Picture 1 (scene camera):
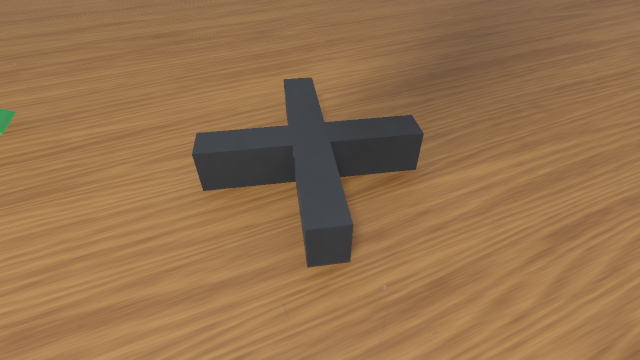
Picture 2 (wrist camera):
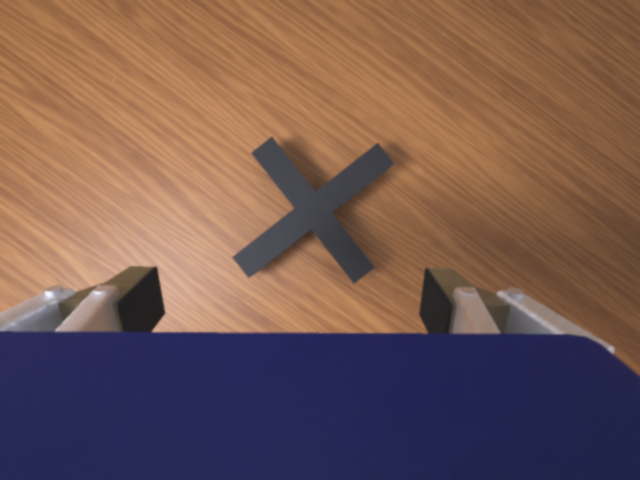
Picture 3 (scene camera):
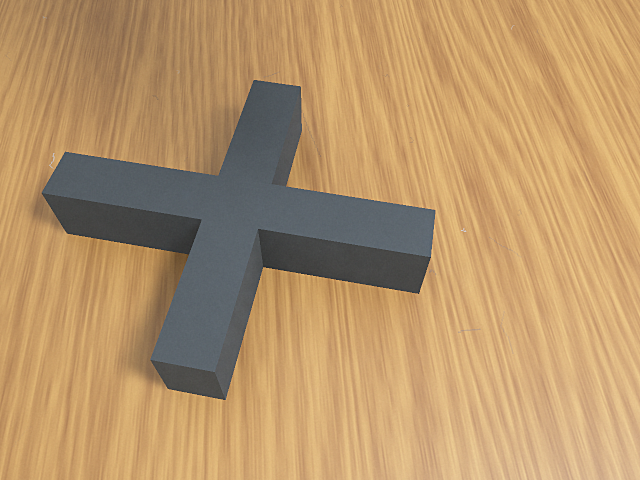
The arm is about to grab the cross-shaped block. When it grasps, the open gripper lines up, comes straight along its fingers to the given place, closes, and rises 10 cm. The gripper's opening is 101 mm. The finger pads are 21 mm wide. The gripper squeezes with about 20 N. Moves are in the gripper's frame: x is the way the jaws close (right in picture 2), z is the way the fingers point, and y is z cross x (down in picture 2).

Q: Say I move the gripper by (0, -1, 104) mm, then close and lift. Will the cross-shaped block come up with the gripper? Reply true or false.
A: false
